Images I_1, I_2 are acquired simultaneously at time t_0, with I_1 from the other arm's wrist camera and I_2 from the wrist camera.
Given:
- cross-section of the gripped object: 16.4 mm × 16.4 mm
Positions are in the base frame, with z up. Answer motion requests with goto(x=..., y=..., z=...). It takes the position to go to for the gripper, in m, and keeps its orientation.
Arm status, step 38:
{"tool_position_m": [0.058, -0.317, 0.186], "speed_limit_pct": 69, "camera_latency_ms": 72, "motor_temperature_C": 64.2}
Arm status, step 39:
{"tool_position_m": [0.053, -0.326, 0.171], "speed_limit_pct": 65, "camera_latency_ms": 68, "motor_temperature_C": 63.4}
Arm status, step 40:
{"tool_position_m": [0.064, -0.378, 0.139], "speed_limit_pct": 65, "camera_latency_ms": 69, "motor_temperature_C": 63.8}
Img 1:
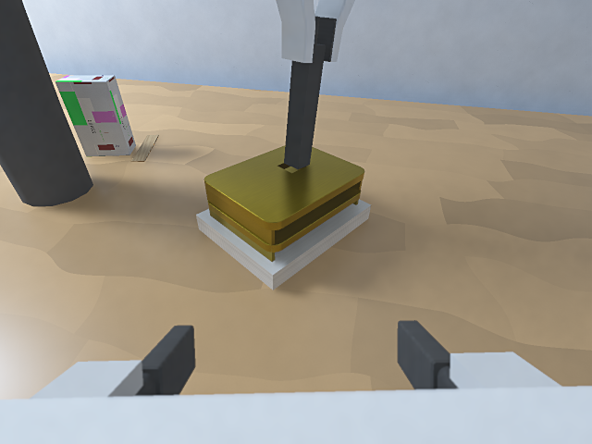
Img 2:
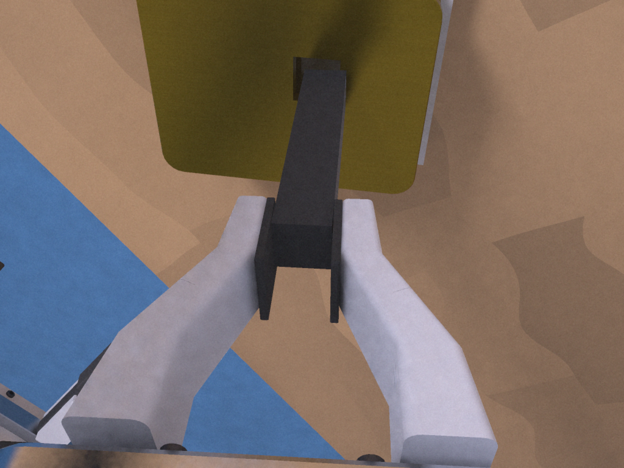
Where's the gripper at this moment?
[0.064, -0.378, 0.139]
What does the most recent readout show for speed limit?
65%
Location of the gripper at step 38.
[0.058, -0.317, 0.186]
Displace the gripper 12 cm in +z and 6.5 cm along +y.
goto(x=0.064, y=-0.313, z=0.259)
